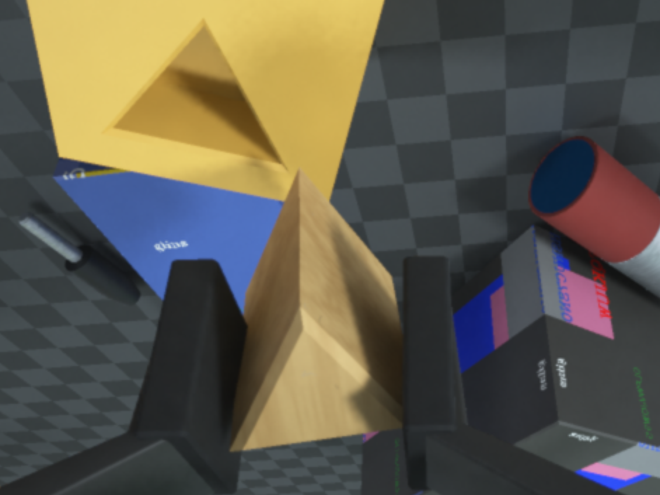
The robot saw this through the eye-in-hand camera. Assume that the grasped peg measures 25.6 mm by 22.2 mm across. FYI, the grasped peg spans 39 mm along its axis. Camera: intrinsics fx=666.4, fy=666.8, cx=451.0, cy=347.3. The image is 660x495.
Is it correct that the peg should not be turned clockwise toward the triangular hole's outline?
No
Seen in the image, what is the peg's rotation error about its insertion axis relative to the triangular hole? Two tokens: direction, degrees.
anticlockwise 18
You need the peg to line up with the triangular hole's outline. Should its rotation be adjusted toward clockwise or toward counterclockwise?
It should be adjusted toward clockwise.
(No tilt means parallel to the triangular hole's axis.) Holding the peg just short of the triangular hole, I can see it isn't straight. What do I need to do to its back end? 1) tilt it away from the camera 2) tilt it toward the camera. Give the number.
1
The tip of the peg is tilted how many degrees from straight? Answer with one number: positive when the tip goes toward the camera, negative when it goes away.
-21°
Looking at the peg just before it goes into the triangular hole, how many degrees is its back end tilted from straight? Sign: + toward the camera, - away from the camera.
+21°
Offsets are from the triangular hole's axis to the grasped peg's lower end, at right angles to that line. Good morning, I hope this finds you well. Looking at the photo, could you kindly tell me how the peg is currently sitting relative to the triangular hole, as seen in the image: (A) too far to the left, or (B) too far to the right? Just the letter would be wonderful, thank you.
B
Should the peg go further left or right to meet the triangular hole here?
left
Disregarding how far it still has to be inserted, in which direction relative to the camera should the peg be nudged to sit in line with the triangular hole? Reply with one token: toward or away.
toward
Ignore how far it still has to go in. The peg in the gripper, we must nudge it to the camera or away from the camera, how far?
To the camera, 13.6 mm.
